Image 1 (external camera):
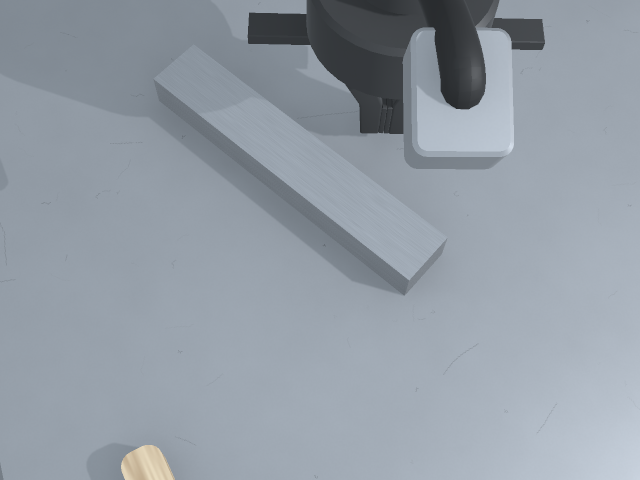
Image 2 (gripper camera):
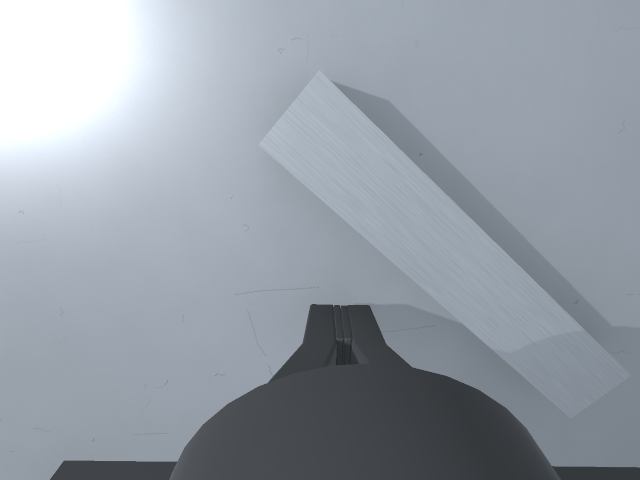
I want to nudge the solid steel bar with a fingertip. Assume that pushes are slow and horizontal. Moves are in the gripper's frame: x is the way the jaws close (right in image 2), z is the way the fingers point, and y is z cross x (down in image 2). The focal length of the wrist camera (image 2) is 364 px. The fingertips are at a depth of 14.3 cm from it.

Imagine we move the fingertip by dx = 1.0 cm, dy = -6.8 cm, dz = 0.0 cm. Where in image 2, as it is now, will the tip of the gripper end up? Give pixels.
(376, 154)

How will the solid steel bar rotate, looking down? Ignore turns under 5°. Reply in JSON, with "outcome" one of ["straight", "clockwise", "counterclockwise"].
{"outcome": "clockwise"}

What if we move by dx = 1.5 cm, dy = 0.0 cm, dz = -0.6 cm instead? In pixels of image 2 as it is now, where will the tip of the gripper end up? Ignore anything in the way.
(379, 339)
